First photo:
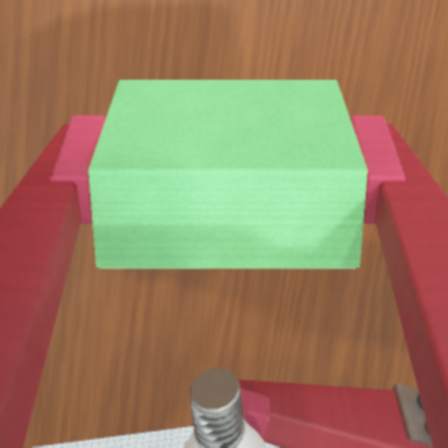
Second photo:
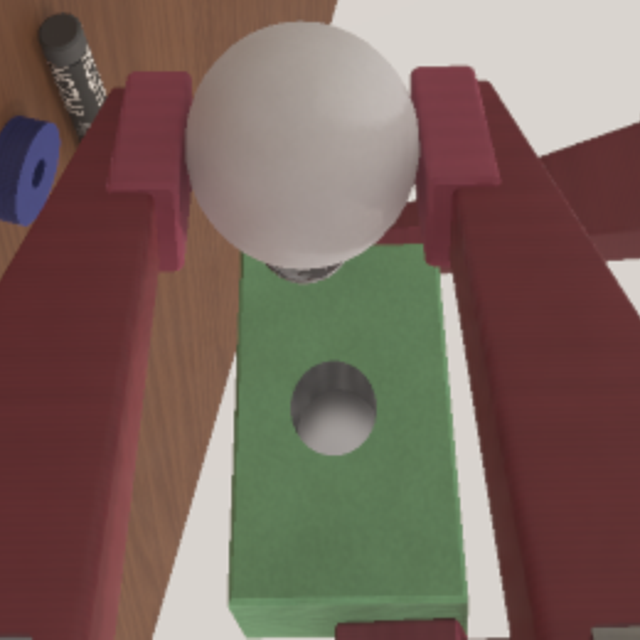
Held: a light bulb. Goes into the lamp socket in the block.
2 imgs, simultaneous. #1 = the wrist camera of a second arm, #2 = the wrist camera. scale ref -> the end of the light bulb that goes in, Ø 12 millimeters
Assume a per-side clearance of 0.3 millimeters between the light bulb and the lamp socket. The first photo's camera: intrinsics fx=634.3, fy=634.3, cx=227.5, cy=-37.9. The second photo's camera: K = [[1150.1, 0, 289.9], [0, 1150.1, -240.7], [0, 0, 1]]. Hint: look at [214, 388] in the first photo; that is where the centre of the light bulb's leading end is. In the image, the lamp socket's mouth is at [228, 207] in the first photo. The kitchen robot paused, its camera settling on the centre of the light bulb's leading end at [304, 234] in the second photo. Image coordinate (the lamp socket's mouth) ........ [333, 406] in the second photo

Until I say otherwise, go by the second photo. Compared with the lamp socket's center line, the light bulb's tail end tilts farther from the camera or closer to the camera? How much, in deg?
6 degrees closer
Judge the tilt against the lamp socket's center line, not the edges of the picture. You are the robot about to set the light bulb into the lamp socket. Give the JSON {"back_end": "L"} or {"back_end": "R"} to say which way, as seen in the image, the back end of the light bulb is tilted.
{"back_end": "R"}
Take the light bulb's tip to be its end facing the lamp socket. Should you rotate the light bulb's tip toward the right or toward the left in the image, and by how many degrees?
Toward the right, 3°
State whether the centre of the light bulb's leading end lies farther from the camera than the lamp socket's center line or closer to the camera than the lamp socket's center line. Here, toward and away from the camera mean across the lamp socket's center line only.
Farther
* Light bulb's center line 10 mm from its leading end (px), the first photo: [218, 423]
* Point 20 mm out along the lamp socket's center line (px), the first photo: [228, 285]
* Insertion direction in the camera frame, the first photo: [0.00, -0.95, -0.30]
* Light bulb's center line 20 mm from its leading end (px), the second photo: [302, 166]
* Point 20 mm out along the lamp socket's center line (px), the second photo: [323, 355]
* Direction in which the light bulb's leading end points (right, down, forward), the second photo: [0.02, 0.67, 0.75]
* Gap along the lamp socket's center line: 49 mm
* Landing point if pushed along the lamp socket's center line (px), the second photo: [332, 383]
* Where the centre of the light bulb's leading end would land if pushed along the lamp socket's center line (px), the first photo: [213, 207]
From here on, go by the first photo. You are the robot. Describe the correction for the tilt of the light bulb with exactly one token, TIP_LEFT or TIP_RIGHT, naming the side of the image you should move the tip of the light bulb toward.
TIP_RIGHT
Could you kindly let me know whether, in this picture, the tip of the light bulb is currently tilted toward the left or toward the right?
The tip is tilted toward the left.
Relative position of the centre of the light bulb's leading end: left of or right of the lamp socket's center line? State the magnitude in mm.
3 mm left
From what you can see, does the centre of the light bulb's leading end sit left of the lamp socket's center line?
Yes
